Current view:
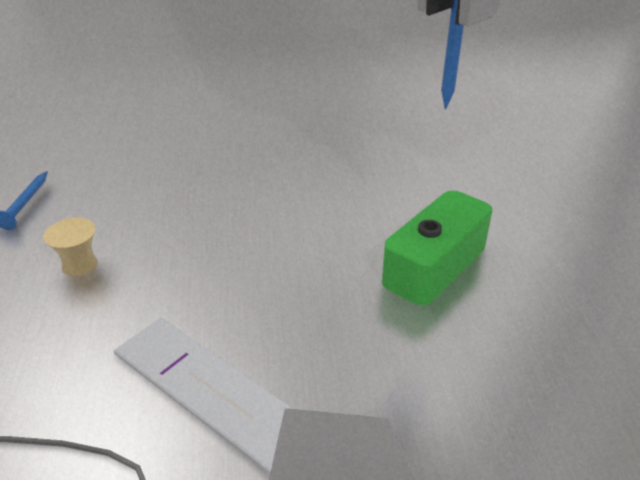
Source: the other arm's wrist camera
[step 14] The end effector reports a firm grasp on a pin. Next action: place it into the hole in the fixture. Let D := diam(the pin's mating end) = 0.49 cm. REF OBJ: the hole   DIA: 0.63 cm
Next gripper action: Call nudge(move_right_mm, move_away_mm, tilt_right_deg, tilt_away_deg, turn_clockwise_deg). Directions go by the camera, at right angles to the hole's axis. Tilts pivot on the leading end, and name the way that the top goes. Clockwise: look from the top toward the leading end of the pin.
nudge(0.1, 0.1, 0, 0, 0)
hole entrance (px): [430, 225]
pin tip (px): [445, 109]
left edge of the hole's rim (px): [422, 224]
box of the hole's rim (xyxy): [422, 221, 437, 230]
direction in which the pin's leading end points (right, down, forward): [0.00, 0.78, 0.62]
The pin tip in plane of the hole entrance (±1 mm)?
no
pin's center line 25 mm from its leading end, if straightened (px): [454, 41]
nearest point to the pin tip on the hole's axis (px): [445, 108]
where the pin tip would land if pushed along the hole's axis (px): [430, 225]
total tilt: 0°
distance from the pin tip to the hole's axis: 0.1 mm
